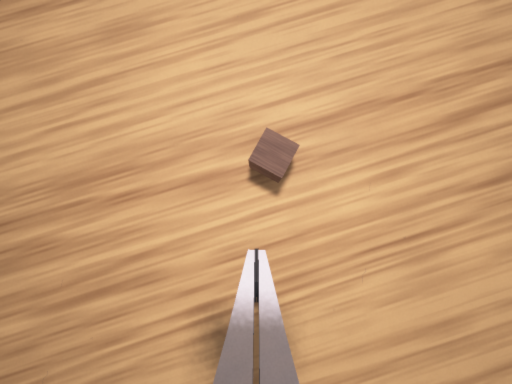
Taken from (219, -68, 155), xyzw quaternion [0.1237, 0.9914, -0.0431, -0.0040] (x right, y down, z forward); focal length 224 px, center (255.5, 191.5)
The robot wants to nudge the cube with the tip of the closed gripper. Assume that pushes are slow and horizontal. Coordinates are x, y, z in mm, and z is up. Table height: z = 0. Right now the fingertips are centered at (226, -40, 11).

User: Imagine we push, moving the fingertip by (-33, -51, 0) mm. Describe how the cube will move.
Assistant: It slides, and turns counterclockwise by about 35° (seen from above).
